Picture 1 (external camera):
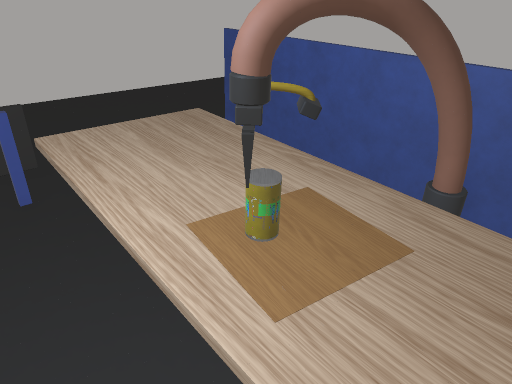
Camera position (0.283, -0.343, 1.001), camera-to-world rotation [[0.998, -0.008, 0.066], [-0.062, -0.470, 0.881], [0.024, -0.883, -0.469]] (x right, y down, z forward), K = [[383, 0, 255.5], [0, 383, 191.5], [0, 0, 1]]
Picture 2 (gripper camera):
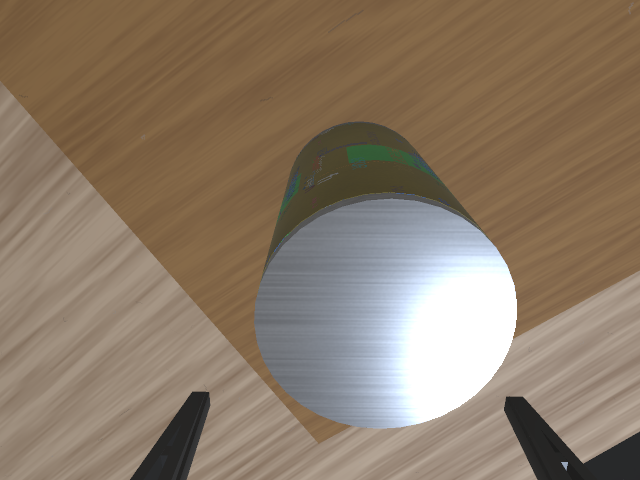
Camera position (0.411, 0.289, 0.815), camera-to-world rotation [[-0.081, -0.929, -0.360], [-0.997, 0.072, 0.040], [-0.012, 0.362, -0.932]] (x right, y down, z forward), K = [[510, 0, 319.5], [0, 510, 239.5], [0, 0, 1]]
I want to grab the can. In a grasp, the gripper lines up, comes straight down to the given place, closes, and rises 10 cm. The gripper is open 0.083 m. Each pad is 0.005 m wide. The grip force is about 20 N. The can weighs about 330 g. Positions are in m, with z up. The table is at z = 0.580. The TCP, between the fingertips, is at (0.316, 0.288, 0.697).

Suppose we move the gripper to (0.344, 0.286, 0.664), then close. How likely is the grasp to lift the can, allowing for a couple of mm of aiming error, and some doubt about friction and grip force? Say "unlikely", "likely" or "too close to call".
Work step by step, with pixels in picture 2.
Open fingertips: (223, 261) and (480, 265)
Their height above the table: 0.084 m
Way in: clear.
The fingers overlap it by 0.038 m from their tips.
Width at the pads: 0.065 m
Once gripped, the pads press on it head-on.
Weight: about 330 g
Center of mass: (366, 237), 0.002 m horizontally from the middle of where it's gripped
The pads can hold that.
Answer: likely

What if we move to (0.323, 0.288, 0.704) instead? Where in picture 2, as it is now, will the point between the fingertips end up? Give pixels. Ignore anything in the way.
(357, 398)

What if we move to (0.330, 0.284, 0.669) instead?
(361, 306)
